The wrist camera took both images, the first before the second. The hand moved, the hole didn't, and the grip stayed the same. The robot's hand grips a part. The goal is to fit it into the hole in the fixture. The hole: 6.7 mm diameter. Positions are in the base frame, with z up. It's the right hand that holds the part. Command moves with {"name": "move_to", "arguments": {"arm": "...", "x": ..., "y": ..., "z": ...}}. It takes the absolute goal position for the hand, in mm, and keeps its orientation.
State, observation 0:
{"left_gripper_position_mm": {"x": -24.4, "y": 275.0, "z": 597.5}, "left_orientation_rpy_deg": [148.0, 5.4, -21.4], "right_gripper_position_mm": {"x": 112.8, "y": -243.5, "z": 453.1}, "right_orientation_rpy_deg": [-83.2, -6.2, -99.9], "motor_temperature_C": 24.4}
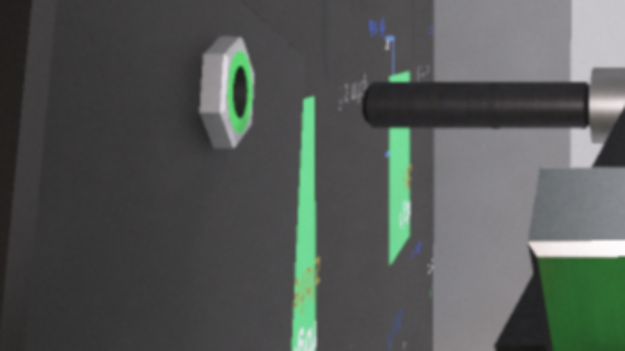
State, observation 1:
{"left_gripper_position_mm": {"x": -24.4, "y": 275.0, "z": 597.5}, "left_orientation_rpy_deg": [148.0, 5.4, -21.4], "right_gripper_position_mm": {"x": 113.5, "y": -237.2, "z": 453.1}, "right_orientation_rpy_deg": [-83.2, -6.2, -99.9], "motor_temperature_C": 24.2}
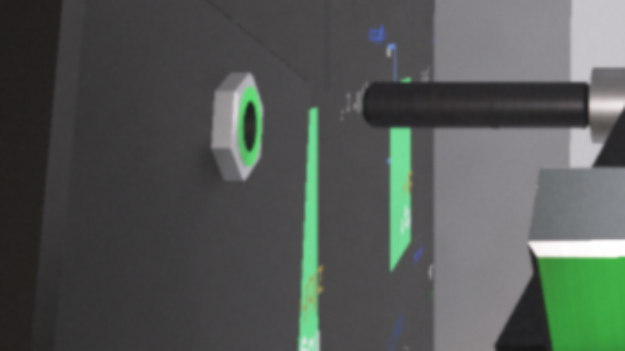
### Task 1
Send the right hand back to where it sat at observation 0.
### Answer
{"name": "move_to", "arguments": {"arm": "right", "x": 112.8, "y": -243.5, "z": 453.1}}
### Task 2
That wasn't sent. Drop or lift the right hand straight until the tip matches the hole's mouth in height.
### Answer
{"name": "move_to", "arguments": {"arm": "right", "x": 113.5, "y": -237.2, "z": 439.0}}
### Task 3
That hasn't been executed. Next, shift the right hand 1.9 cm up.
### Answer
{"name": "move_to", "arguments": {"arm": "right", "x": 113.5, "y": -237.2, "z": 472.1}}
